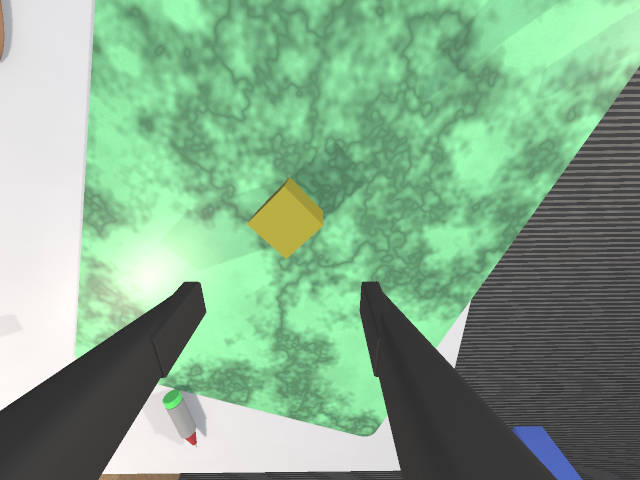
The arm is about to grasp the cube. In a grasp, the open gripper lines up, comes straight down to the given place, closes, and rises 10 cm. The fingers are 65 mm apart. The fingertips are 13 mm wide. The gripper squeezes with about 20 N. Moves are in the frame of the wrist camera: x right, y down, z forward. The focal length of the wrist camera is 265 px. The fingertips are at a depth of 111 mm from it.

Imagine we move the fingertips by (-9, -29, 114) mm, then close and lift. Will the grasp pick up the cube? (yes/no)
no
